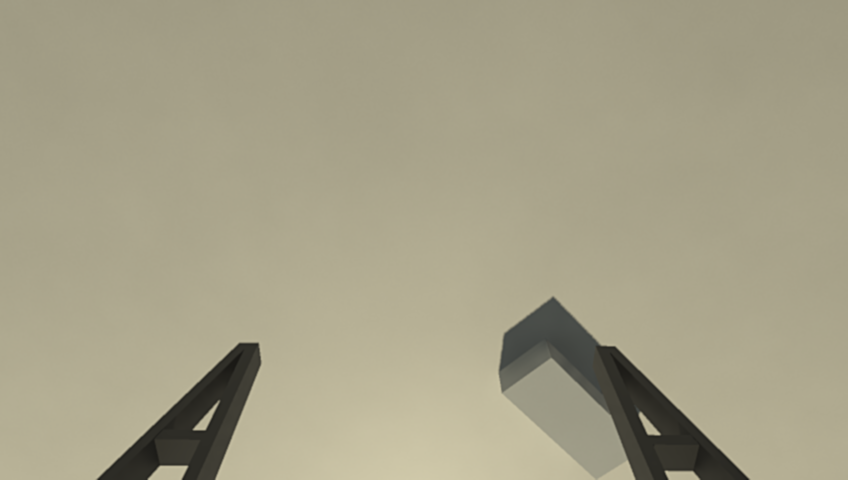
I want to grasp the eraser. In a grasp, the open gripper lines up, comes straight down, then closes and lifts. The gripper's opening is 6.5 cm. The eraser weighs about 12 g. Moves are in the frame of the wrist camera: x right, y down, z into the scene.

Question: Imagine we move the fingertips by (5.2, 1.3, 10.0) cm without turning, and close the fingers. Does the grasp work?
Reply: No
